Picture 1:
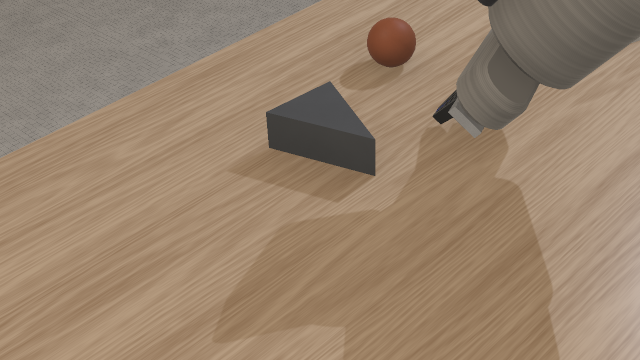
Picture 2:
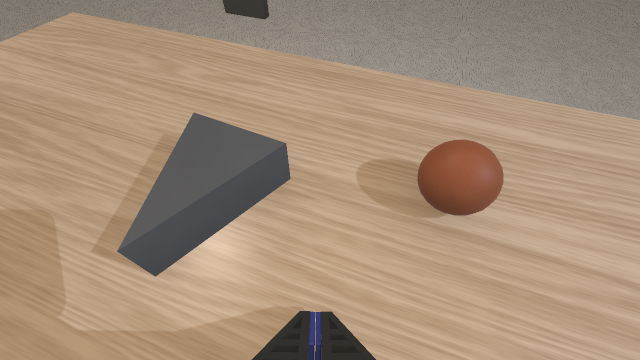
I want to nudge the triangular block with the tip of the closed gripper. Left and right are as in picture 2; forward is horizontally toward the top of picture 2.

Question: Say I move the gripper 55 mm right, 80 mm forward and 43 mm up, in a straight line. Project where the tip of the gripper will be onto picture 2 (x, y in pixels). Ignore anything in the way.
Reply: [450, 89]

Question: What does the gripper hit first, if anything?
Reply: Nothing

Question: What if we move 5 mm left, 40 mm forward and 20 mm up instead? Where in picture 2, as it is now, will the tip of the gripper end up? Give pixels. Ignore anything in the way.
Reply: [304, 197]

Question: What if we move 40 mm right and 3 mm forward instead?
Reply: [425, 312]
